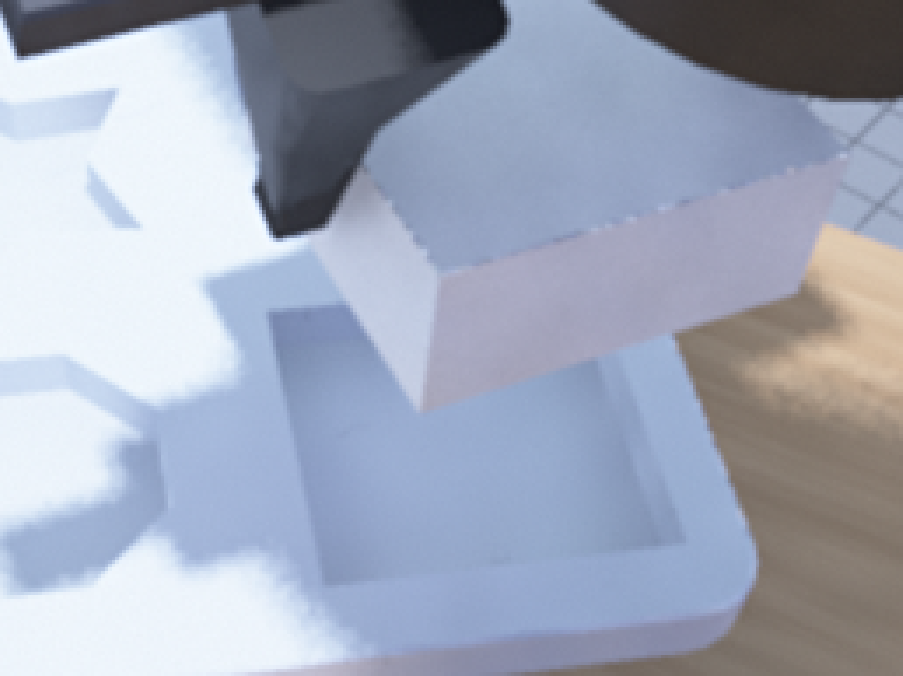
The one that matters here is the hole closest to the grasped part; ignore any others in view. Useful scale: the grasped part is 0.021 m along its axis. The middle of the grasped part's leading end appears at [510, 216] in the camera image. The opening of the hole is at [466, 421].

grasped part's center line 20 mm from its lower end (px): [536, 76]
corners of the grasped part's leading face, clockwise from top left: [245, 144], [585, 53], [796, 294], [419, 414]
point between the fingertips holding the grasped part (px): [509, 145]
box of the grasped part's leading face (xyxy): [245, 53, 796, 414]
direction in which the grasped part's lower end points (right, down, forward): [-0.01, 0.57, 0.82]
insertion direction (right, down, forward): [-0.01, 0.54, 0.84]
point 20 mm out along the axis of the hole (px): [485, 325]
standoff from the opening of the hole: 40.3 mm
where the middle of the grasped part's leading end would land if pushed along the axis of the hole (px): [468, 428]
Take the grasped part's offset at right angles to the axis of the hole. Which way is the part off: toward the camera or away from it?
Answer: Toward the camera, 1.1 mm.
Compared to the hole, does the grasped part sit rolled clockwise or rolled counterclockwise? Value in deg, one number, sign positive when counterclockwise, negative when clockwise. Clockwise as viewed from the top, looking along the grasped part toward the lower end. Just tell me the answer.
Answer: 14
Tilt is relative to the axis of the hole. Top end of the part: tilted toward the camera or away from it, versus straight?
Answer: Away
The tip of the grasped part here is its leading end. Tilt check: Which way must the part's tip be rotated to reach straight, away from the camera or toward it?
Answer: The tip must be rotated 2° away from the camera.
